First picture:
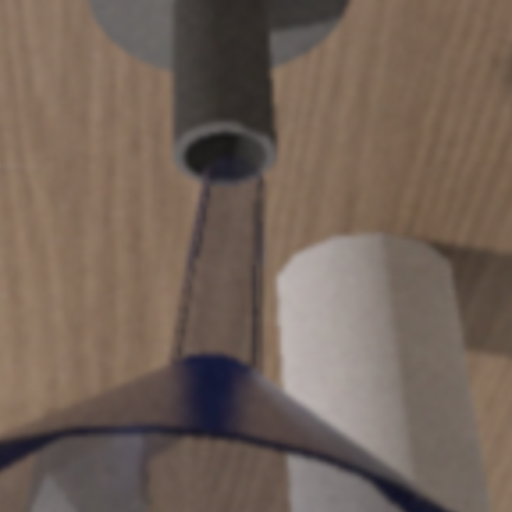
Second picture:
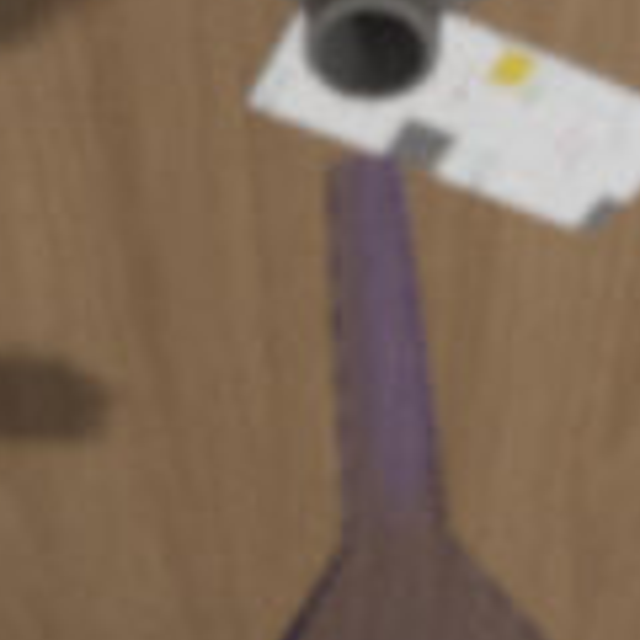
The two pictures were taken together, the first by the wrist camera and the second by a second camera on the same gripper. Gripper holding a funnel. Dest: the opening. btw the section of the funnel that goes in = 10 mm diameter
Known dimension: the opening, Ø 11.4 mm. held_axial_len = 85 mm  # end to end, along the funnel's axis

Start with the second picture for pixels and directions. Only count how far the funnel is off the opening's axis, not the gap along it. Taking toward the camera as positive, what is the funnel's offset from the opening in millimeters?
-7.4 mm

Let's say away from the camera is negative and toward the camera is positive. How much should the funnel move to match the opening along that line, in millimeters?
+7.4 mm

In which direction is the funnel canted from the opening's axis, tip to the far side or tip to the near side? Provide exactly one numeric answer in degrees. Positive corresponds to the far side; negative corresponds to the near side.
-21

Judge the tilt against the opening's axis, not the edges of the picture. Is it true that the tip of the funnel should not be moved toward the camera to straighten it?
Yes

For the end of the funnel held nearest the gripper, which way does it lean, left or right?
right

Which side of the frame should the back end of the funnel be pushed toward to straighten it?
Left
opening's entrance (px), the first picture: (225, 157)
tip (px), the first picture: (233, 184)
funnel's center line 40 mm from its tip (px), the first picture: (210, 415)
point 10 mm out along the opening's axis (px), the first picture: (227, 220)
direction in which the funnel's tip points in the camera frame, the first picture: [0.10, -0.41, 0.91]
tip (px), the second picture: (364, 170)
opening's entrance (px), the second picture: (371, 52)
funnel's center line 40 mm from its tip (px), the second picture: (399, 572)
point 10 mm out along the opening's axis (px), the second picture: (366, 118)
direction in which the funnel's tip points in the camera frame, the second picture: [-0.10, -0.91, 0.40]
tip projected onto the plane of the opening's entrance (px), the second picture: (368, 107)
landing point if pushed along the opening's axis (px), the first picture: (230, 123)
